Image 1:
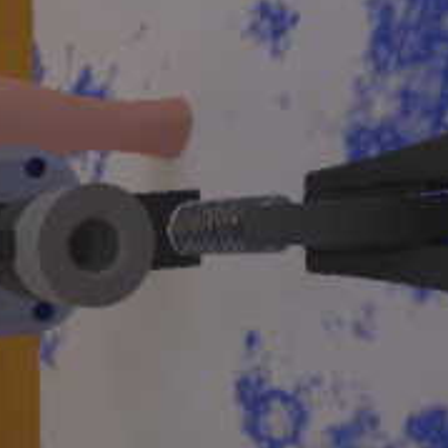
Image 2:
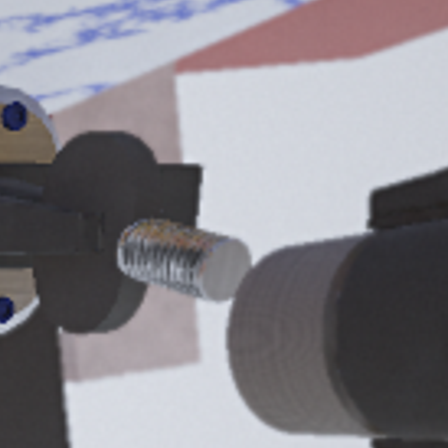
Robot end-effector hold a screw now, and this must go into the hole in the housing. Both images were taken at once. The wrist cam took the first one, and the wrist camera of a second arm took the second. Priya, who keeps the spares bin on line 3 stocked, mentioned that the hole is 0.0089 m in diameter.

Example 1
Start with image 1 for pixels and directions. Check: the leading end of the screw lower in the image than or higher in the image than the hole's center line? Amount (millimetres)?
2.0 mm higher

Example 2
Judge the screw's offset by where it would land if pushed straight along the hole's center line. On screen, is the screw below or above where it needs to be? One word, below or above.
above

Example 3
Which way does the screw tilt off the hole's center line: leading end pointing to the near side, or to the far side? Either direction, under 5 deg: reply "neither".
Near side

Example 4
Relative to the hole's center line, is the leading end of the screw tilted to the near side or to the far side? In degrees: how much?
19 deg to the near side

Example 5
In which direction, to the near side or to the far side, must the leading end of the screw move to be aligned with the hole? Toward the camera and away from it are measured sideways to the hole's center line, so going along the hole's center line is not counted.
Near side

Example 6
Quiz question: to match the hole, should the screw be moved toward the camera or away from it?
Toward it
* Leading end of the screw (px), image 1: (185, 228)
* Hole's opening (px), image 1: (97, 245)
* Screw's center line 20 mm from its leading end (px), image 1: (320, 221)
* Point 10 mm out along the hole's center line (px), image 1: (129, 244)
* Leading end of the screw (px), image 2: (227, 271)
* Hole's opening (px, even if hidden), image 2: (299, 340)
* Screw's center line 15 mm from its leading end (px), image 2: (139, 247)
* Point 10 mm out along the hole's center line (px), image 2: (226, 344)
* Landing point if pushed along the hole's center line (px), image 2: (308, 259)
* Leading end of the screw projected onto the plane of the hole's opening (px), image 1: (145, 231)

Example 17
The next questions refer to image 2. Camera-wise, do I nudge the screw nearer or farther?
nearer

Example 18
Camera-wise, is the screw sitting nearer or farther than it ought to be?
farther

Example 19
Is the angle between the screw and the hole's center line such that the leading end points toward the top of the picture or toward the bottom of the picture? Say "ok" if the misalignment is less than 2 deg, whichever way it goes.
Down

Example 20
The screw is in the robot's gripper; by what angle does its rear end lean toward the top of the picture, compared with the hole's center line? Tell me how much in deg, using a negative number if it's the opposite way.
19
